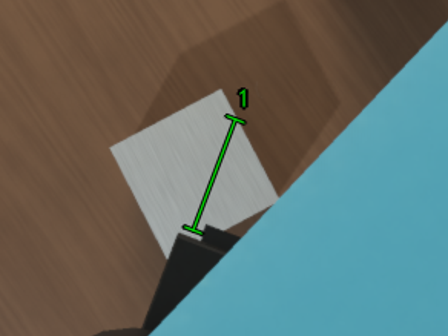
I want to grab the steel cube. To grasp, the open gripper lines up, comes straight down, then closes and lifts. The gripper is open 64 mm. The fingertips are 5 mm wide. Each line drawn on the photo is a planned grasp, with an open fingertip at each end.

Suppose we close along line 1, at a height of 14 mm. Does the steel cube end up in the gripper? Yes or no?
No
